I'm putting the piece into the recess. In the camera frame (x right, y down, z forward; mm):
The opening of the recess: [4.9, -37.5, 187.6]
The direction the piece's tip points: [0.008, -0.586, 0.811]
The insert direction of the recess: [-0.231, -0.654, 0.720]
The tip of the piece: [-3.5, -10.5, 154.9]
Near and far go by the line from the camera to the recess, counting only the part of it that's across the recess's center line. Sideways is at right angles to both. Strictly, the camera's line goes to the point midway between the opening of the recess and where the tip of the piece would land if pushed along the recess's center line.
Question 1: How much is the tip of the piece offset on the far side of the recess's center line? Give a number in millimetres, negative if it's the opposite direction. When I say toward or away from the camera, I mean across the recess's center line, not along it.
-7.7
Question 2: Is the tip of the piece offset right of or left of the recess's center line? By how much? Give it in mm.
16.3 mm left
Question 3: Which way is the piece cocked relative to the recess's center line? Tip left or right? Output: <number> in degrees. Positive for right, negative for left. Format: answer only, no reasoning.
11
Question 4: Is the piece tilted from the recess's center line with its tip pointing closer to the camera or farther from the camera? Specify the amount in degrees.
11 deg farther
